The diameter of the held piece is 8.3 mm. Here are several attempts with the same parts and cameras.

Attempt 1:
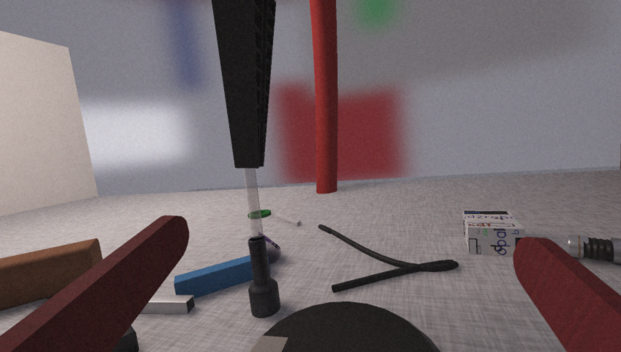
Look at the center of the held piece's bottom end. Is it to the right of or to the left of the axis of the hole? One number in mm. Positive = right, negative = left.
1
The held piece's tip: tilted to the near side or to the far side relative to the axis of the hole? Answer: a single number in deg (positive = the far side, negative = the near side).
-4
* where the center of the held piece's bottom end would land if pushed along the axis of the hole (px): (257, 237)
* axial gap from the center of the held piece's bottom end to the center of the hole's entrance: 1 mm

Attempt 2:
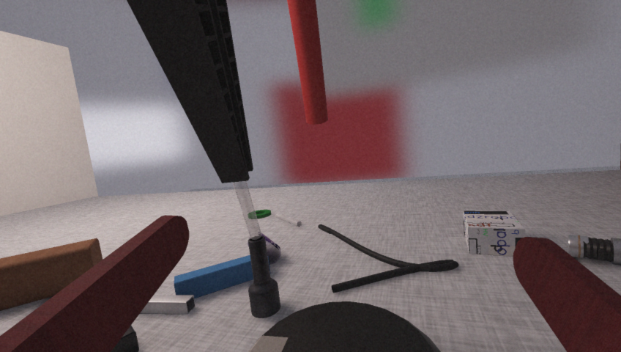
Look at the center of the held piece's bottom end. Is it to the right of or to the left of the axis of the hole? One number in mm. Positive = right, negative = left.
0
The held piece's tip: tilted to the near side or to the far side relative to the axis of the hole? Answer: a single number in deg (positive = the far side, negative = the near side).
23
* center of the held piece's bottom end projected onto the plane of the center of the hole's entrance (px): (256, 238)
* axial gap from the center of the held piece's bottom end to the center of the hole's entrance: 2 mm

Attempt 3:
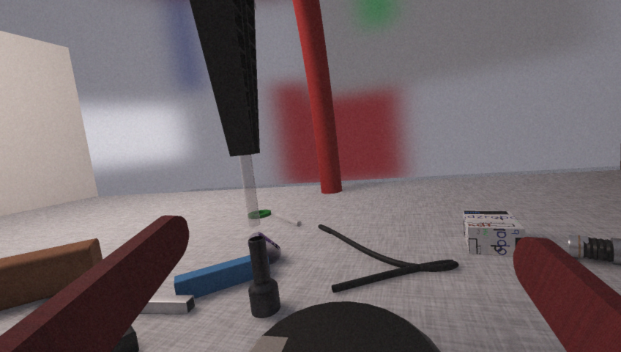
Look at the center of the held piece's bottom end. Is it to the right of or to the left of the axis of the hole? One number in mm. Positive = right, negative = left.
0
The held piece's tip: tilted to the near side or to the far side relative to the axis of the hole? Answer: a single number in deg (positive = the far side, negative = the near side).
0
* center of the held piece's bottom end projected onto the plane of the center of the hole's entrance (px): (256, 238)
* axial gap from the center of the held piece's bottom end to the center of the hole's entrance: 10 mm

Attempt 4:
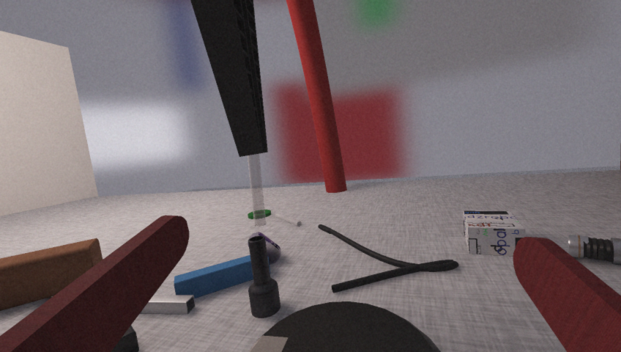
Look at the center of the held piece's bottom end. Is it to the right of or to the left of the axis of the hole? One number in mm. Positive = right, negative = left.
4
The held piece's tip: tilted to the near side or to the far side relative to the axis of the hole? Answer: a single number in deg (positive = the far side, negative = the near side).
-5
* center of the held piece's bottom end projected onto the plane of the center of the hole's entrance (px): (262, 238)
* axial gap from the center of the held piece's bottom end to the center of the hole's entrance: 10 mm

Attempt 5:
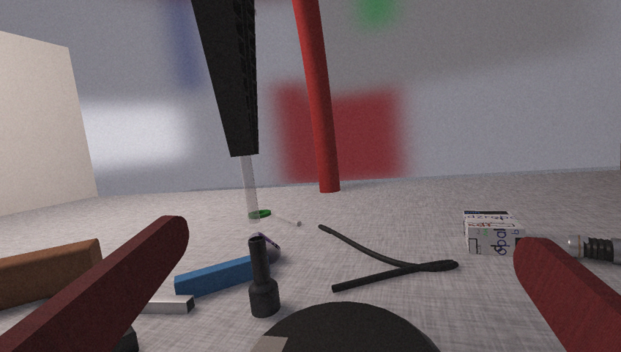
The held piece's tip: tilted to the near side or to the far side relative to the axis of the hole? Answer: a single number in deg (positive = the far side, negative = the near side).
0
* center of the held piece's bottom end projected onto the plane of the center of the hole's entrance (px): (256, 234)
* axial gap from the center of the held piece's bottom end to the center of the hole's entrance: 10 mm

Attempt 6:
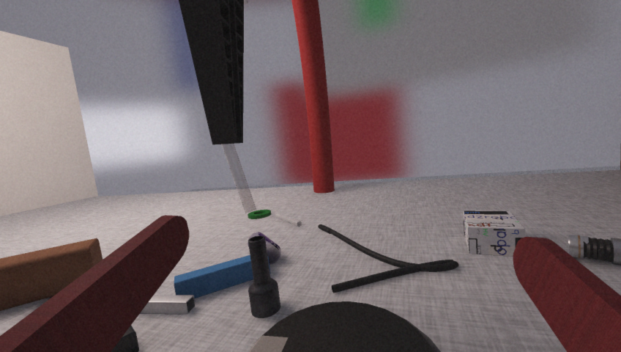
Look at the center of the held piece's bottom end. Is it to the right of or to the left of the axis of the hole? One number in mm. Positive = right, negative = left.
-1
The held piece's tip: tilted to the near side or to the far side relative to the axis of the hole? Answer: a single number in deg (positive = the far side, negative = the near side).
-8
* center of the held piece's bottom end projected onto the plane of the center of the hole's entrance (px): (254, 238)
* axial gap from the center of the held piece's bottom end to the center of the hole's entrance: 21 mm

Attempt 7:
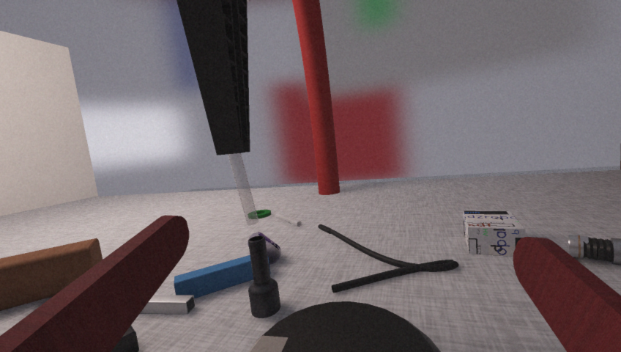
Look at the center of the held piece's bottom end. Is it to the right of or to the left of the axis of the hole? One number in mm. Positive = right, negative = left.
-1
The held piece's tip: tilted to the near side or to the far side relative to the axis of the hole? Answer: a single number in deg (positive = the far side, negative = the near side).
7
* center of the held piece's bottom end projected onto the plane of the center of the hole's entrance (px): (255, 239)
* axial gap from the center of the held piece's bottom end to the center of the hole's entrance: 13 mm
